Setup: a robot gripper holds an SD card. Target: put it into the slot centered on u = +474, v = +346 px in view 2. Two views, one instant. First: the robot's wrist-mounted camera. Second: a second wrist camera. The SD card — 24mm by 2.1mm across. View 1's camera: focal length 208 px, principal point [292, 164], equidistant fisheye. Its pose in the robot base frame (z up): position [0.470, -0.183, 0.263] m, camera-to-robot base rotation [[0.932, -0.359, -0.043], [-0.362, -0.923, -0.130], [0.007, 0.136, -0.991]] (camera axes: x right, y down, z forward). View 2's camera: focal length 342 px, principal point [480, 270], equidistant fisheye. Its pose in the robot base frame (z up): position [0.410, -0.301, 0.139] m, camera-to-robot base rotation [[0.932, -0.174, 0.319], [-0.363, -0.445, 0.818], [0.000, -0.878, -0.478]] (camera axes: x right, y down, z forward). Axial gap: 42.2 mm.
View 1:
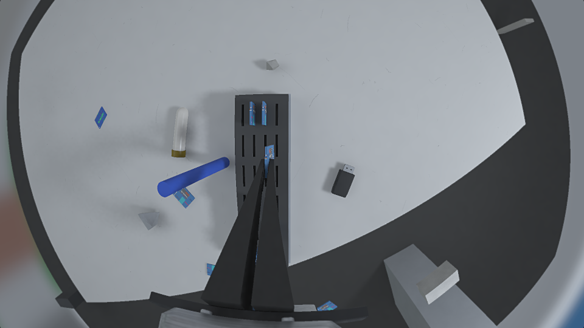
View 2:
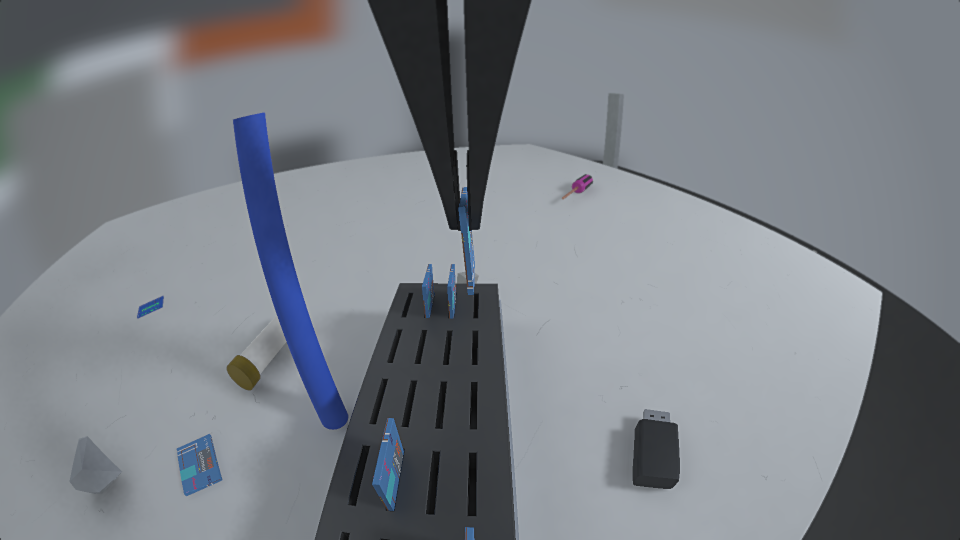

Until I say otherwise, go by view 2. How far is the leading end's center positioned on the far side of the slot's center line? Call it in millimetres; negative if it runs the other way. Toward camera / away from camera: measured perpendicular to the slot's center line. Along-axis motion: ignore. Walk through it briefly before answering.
Leading end at [471, 278], slot at [474, 346]
Gap along the axis ≈ 42.2 mm
Pushed straight in, it lands at [473, 359]
Its miss has a component of 13.3 px nearer to the camera
Scale that way ≈ 1.46 px/mm
Offset = 13.3 / 1.46 = 9.1 mm
Answer: -9.1
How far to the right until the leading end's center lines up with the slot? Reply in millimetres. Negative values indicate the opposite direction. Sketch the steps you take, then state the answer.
Leading end at [471, 278], slot at [474, 346]
Gap along the axis ≈ 42.2 mm
Pushed straight in, it lands at [473, 359]
Its miss has a component of 2.1 px to the left
Scale that way ≈ 2.19 px/mm
Offset = 2.1 / 2.19 = 1.0 mm
Answer: 1.0
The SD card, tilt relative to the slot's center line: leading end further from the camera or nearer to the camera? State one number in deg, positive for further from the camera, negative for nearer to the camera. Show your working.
If it were straight, the SD card would be seen about 60° from end-on
It's seen about 60° from end-on
Its back end leans 60 - 60 = 0°
Answer: 0
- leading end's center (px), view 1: [272, 157]
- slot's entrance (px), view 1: [276, 145]
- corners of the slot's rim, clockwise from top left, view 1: [275, 134], [277, 134], [277, 156], [275, 156]
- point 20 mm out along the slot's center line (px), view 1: [275, 146]
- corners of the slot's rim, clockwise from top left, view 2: [472, 330], [477, 330], [477, 364], [471, 364]
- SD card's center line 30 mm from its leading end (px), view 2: [464, 201]
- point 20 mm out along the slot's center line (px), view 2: [474, 311]
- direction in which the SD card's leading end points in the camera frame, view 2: [0.08, 0.87, 0.48]
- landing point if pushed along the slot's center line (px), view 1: [276, 153]
